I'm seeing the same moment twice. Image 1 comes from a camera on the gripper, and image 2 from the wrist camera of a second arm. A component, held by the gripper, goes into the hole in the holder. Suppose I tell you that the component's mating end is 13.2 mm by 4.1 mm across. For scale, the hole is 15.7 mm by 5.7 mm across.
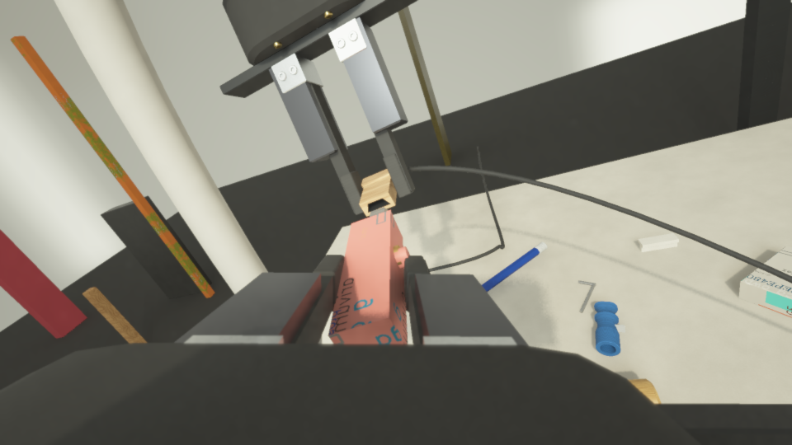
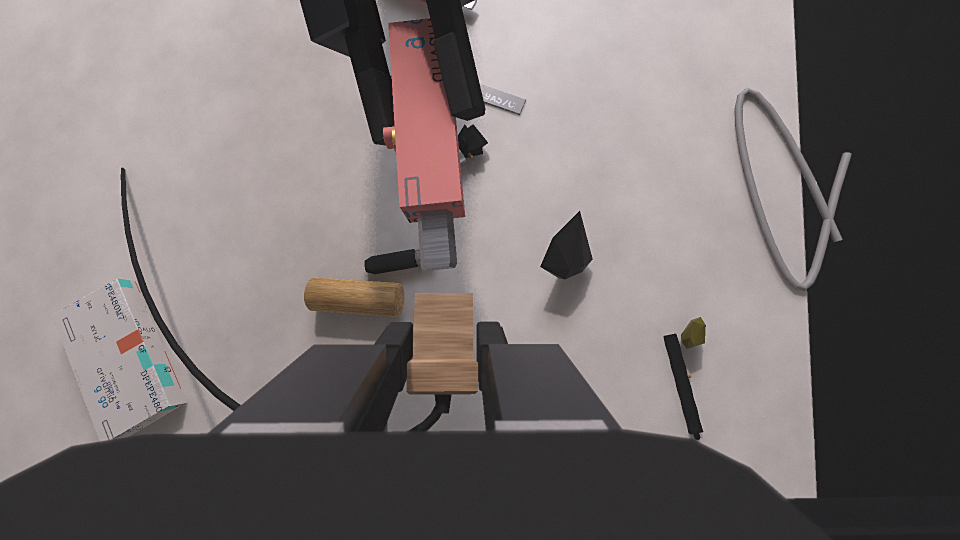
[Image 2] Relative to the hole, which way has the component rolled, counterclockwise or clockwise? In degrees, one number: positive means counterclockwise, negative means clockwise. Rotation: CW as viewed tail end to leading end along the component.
-4
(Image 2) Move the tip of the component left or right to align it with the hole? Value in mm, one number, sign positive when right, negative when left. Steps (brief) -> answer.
Leading end at [438, 268], hole at [444, 295]
Gap along the axis ≈ 9.7 mm
Pushed straight in, it lands at [438, 295]
Its miss has a component of 6.5 px left
Scale that way ≈ 2.89 px/mm
Offset = 6.5 / 2.89 = 2.2 mm
Answer: 2.2
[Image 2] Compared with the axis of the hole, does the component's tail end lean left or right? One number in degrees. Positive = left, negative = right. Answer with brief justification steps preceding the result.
Leading end at [438, 268]
50 mm back along its center line: [428, 140]
If it were straight, that would be at [441, 142]
The difference has a component of 12.5 px left
At about 2.64 px/mm, that's 12.5 / 2.64 = 4.7 mm
Its tail end leans asin(4.7 / 50) = 5° that way, so its leading end points right
Answer: 5
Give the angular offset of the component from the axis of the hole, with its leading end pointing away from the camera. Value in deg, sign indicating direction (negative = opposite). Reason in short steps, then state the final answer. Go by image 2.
Leading end at [438, 268]
50 mm back along its center line: [428, 140]
If it were straight, that would be at [441, 142]
The difference has a component of 2.4 px toward the camera
At about 1.43 px/mm, that's 2.4 / 1.43 = 1.7 mm
Its tail end leans asin(1.7 / 50) = 2° that way, so its leading end points away from the camera
Answer: 2
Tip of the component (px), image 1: [378, 211]
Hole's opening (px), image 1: [377, 204]
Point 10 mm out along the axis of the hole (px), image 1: [375, 213]
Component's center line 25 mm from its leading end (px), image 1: [377, 234]
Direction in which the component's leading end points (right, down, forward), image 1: [-0.01, -0.49, 0.87]
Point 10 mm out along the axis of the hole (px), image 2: [445, 267]
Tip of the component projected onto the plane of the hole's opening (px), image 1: [380, 203]
